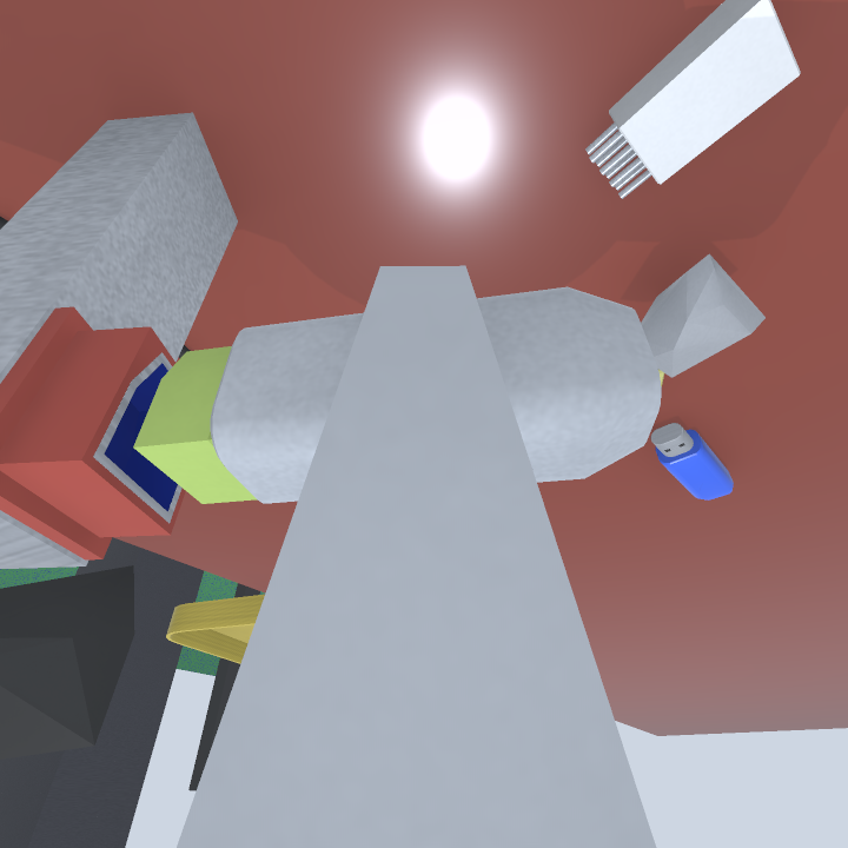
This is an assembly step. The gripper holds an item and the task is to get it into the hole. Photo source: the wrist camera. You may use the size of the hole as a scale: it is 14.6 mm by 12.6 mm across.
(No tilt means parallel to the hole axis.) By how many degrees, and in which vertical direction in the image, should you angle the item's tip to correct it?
3° up

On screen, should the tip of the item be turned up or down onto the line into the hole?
up

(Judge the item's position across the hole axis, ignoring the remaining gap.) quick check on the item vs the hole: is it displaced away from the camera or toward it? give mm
toward the camera, 2.3 mm

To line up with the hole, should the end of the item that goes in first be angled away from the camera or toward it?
toward

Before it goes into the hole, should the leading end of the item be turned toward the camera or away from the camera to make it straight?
toward

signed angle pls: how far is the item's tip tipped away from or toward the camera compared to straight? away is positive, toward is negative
+3°

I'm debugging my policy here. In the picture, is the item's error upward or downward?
Upward

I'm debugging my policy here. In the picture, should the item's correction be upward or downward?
Downward

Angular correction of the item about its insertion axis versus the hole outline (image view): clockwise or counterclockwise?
clockwise
